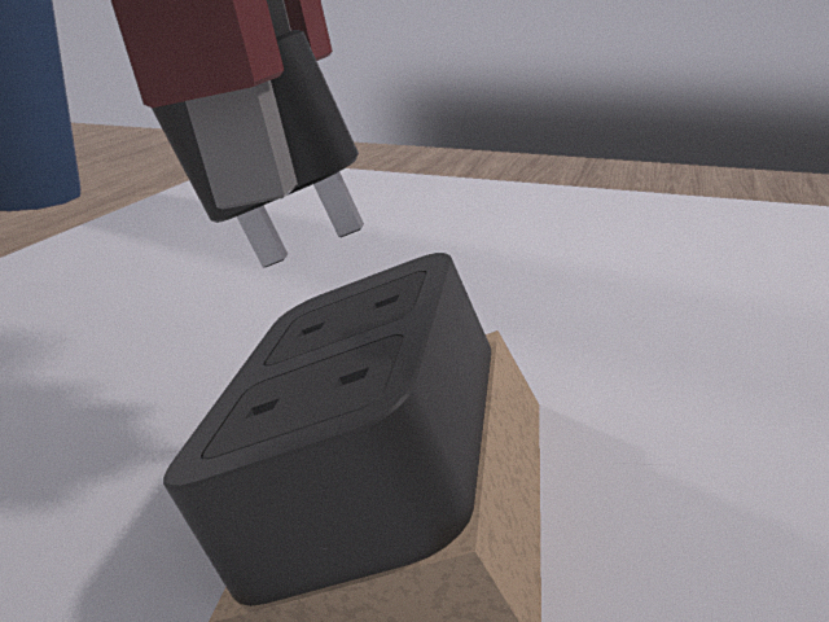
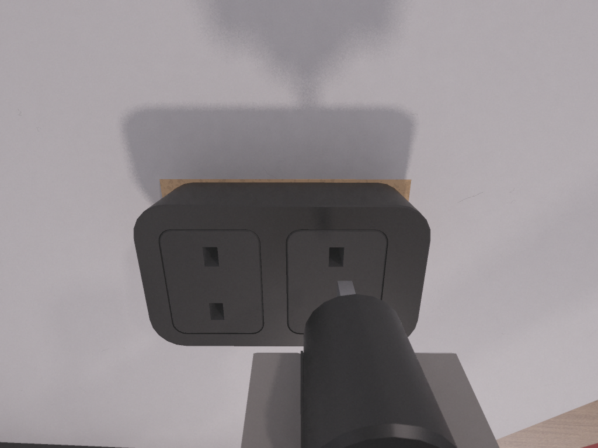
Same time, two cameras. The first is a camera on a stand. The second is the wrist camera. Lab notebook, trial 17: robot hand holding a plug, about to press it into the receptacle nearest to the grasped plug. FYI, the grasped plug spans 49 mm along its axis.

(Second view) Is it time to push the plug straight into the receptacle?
Yes. It's lined up and straight, so push it straight in.
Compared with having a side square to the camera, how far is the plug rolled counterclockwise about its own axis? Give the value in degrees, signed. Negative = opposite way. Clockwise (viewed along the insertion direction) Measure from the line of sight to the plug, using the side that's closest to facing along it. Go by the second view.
-11
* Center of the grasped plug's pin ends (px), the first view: (313, 247)
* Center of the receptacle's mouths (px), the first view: (347, 316)
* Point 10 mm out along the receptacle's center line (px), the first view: (331, 282)
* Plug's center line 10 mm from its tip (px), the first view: (296, 211)
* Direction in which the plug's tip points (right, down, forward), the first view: [0.40, 0.87, 0.29]
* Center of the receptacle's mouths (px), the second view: (335, 285)
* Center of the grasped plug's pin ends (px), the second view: (342, 322)
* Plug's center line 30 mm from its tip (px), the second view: (359, 415)
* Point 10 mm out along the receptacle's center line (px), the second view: (338, 302)
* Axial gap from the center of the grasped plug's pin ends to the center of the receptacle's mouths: 20 mm
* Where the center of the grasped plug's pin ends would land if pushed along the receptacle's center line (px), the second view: (335, 285)
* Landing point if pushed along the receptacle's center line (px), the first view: (347, 316)
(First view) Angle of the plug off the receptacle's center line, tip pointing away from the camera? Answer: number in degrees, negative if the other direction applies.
0
